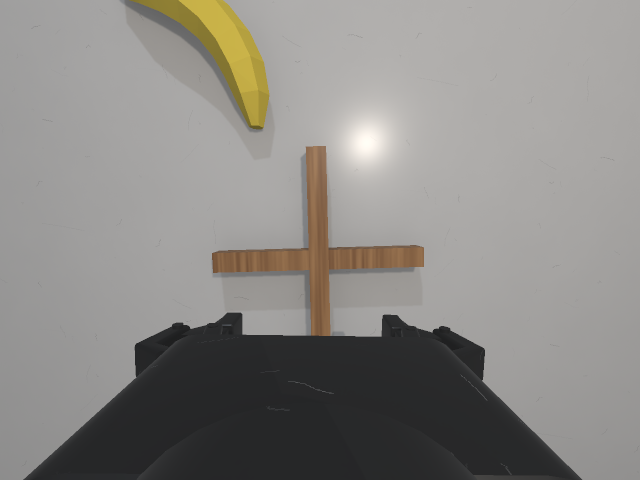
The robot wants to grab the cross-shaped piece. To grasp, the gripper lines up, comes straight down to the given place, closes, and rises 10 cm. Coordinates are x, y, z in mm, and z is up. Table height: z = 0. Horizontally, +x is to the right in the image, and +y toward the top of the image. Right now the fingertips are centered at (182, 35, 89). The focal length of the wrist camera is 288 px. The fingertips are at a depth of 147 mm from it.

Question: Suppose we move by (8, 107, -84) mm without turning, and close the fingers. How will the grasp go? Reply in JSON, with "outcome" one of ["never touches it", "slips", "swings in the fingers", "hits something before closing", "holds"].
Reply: {"outcome": "holds"}
